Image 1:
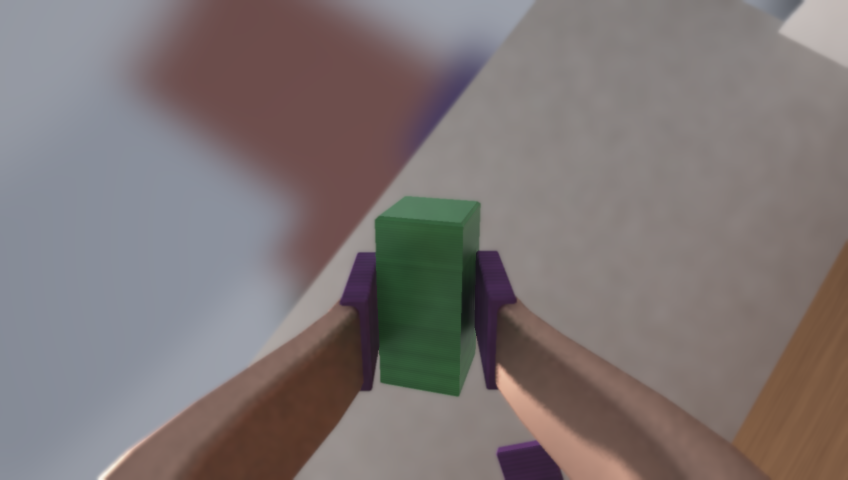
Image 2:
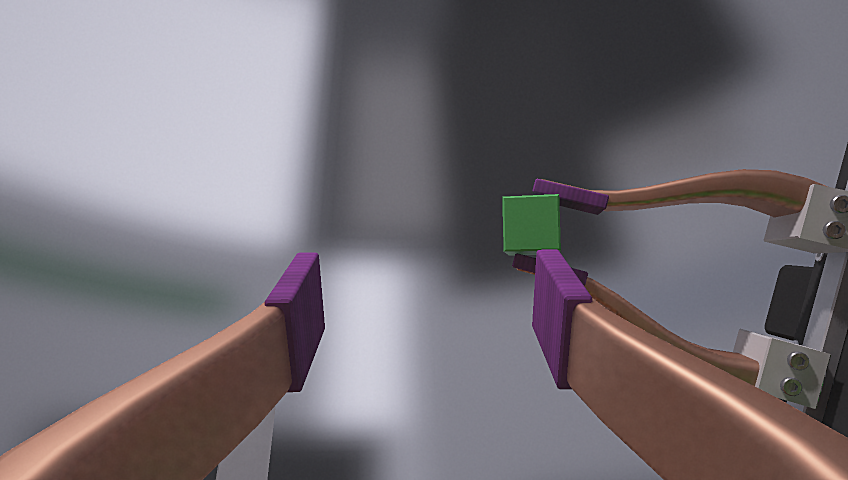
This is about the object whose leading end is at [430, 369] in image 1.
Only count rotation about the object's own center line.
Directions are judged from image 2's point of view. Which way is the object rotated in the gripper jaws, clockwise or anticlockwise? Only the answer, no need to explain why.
anticlockwise
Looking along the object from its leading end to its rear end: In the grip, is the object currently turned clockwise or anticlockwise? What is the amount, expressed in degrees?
16° anticlockwise
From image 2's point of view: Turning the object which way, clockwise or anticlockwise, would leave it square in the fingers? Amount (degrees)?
16° clockwise
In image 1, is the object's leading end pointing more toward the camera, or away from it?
away
